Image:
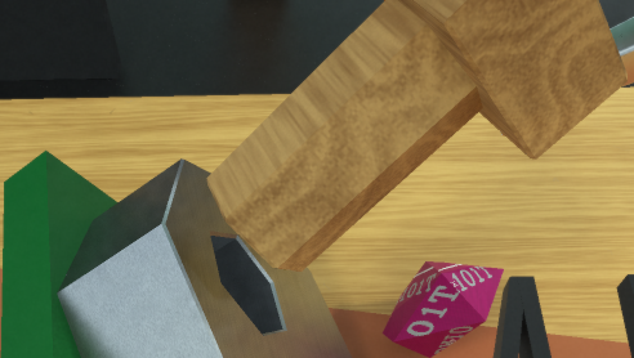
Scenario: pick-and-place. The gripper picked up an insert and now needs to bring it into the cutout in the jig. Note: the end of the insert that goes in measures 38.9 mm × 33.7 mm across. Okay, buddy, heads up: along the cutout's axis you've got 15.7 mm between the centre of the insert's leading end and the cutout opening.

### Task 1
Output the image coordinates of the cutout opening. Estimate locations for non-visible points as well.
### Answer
[249, 282]
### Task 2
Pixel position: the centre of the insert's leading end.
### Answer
[252, 229]
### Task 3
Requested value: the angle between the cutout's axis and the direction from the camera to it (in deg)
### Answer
70 degrees
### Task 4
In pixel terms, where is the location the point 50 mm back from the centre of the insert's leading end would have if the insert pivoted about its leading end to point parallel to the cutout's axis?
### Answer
[401, 135]
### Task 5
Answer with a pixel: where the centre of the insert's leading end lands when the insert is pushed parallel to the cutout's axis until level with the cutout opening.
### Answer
[210, 255]
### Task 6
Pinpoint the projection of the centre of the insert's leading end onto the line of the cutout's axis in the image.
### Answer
[289, 258]
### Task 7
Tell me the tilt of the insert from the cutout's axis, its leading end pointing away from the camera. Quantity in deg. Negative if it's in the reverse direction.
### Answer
-4
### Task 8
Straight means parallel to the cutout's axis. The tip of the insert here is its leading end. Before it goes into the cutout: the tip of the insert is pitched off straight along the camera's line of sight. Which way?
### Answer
Toward the lens
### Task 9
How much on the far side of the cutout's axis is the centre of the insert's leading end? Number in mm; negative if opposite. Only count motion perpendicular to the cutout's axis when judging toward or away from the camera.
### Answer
-17
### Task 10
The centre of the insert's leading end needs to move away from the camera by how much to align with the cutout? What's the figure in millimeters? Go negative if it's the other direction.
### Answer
17
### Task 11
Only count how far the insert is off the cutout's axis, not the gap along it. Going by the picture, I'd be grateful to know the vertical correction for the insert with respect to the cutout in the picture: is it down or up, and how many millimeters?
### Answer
Down, 13 mm
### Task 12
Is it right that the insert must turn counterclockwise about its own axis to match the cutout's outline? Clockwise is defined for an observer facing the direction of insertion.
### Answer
Yes
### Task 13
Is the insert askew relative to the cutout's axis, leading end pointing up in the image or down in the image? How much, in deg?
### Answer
Down, 11 degrees
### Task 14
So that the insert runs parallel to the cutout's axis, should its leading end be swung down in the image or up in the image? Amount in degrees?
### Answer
Up, 11 degrees
